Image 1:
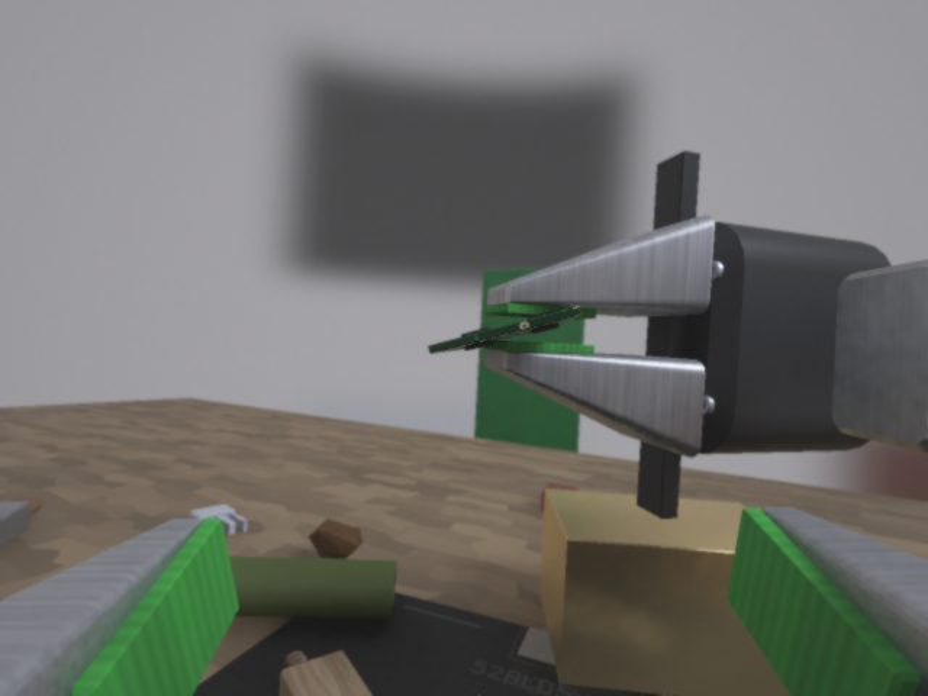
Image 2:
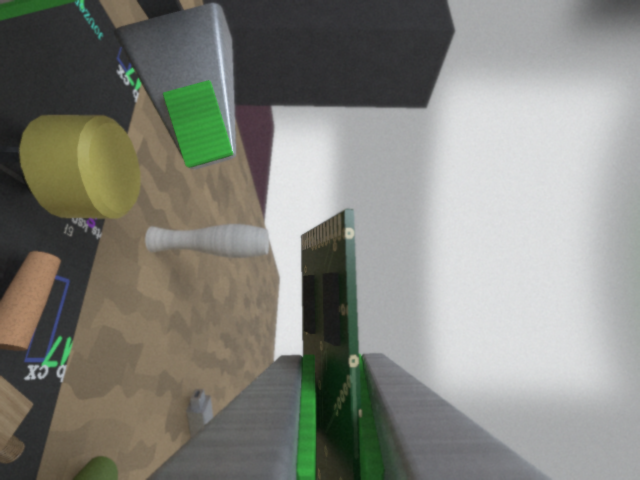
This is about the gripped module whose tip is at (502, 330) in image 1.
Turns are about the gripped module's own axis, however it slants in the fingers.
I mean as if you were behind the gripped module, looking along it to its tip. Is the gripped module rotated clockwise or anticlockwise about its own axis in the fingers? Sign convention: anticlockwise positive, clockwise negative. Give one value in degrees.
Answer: -17
